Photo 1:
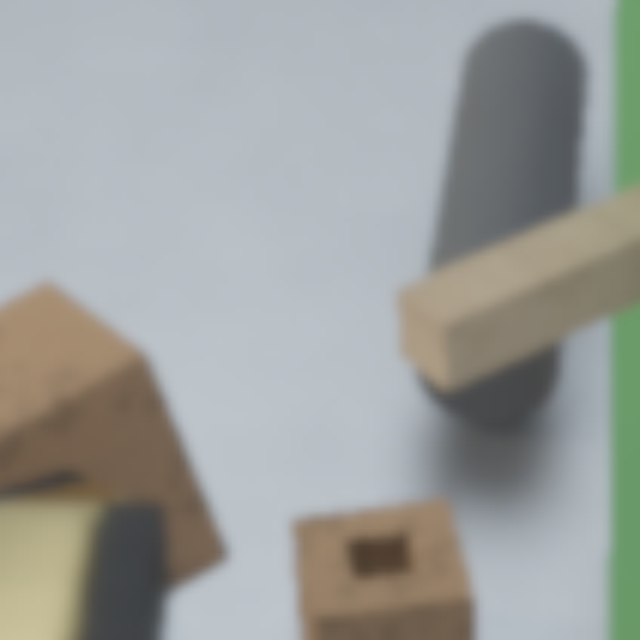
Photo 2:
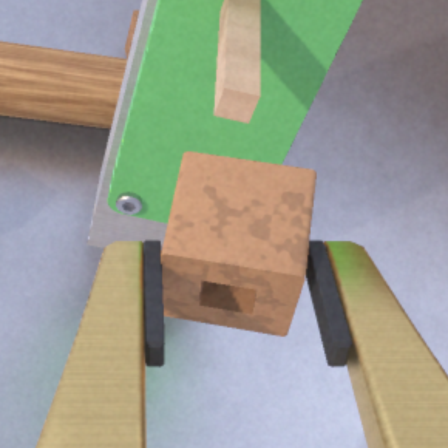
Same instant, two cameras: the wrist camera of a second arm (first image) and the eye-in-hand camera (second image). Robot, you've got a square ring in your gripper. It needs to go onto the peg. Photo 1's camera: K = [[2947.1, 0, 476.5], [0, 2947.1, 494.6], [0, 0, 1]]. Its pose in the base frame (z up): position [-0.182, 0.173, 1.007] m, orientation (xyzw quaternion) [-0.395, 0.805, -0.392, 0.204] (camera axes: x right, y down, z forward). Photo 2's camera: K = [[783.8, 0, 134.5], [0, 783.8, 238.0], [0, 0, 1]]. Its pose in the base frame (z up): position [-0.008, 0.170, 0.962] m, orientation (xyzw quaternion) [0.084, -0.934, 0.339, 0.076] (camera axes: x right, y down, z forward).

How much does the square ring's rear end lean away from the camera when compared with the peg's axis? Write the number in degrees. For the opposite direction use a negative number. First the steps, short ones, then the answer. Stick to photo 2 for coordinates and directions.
If it were straight, the square ring would be seen about 46° from end-on
It's seen about 56° from end-on
Its rear end leans 56 - 46 = 10° farther from the camera, so its leading end points closer to the camera
=> 10

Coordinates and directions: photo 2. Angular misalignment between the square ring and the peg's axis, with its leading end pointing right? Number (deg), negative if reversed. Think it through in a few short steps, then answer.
Leading end at [244, 196]
10 mm back along its center line: [234, 256]
If it were straight, that would be at [243, 250]
The difference has a component of 8.7 px left
At about 7.44 px/mm, that's 8.7 / 7.44 = 1.2 mm
Its rear end leans asin(1.2 / 10) = 7° that way, so its leading end points right
=> 7

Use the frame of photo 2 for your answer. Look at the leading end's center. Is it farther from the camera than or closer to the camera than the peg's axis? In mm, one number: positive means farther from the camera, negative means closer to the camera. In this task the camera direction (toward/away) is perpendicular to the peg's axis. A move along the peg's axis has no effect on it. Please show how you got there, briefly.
Photo 2: leading end at [244, 196], peg at [236, 106]
Photo 1: leading end at [139, 417], peg at [421, 340]
Let g be the gap along the axis, d the offset away from photo 2's camera, and s the offset to the right in photo 2
s ≈ 1.5 mm
In photo 2 it looks 12.7 mm out along the axis: 0.64 g + 0.77 d - 0.01 s = 12.7
In photo 1 it looks -3.1 mm across the axis (down is positive): 0.91 d + 0.4 s = -3.1
Solving: g = 24.8 mm, d = -4.1 mm
=> -4.1

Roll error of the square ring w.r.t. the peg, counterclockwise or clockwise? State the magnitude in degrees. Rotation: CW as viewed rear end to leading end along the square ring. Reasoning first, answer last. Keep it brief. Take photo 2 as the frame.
Across its leading end, its midline runs from [182, 187] to [307, 206]
Matched to the peg, that would run from [184, 179] to [304, 213]
So it's rolled about 12° counterclockwise
=> Counterclockwise, 12 degrees
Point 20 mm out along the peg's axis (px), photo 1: [199, 438]
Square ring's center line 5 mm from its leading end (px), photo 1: [79, 451]
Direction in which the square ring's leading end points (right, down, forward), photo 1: [0.82, -0.49, 0.30]
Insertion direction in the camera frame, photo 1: [0.80, -0.38, 0.47]
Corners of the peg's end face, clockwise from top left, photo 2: [224, 87], [260, 96], [248, 123], [213, 115]
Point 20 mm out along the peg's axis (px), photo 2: [233, 191]
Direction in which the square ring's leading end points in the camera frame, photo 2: [0.21, -0.84, 0.50]
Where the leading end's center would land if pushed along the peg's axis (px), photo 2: [246, 86]
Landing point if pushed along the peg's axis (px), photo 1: [422, 294]
